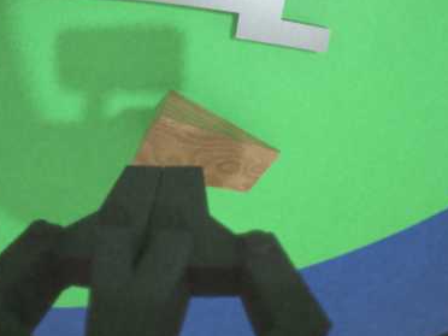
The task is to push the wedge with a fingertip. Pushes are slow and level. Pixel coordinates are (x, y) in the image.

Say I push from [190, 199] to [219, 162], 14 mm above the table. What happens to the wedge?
It slides, and turns counterclockwise by about 30° (seen from above).
